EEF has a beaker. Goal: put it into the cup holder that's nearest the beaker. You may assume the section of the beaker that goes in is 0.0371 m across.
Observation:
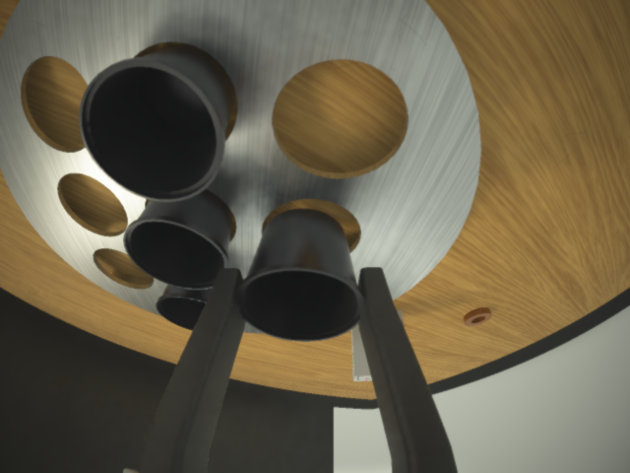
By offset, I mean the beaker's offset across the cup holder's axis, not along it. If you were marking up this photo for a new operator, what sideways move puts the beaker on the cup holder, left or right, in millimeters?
Right, 3 mm

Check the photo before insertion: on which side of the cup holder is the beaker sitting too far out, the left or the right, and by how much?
The left, 3 mm

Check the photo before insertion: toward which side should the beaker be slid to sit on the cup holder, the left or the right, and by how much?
The right, 3 mm

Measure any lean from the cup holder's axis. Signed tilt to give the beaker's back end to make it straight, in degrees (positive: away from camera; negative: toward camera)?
+7°

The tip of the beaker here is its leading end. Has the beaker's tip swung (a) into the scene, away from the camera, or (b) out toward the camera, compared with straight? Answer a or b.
a
